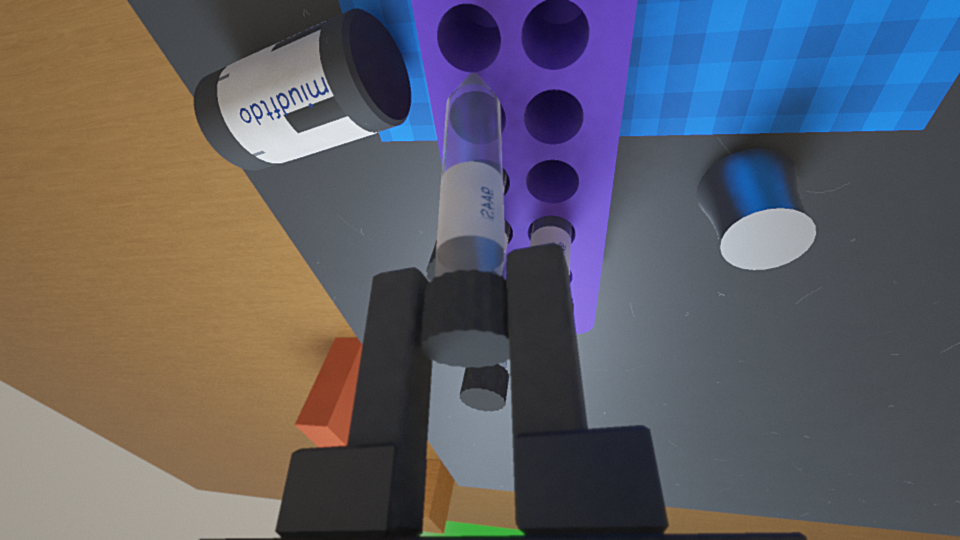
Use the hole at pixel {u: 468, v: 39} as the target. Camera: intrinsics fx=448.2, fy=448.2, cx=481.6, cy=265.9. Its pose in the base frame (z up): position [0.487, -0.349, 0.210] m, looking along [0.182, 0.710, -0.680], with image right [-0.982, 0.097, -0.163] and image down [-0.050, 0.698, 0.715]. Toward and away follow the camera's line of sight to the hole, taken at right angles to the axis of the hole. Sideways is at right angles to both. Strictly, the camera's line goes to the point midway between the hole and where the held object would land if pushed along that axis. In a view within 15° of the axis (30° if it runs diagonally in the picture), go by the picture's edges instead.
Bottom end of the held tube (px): [473, 78]
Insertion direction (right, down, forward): [0.16, -0.71, 0.68]
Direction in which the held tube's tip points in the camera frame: [0.00, -0.84, 0.54]
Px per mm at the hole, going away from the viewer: 3.1
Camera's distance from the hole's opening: 16.7 cm
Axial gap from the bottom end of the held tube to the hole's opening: 2 mm
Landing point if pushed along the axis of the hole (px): [474, 75]
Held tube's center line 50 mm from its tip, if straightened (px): [441, 157]

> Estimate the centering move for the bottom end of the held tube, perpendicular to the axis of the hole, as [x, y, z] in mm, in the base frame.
[0.7, -12.0, 0.0]

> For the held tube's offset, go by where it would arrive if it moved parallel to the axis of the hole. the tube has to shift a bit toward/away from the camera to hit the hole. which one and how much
toward, 10 mm

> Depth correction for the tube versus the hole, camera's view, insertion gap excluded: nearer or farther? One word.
nearer

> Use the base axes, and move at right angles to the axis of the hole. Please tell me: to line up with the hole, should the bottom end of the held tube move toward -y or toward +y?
-y

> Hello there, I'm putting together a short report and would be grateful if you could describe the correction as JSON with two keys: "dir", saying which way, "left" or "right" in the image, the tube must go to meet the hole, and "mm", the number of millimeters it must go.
{"dir": "left", "mm": 7}

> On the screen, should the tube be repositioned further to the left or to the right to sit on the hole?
It should be repositioned further to the left.

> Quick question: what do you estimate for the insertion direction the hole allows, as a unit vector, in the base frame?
[0.00, 0.00, -1.00]

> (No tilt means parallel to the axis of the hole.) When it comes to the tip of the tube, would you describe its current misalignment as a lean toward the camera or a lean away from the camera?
Toward
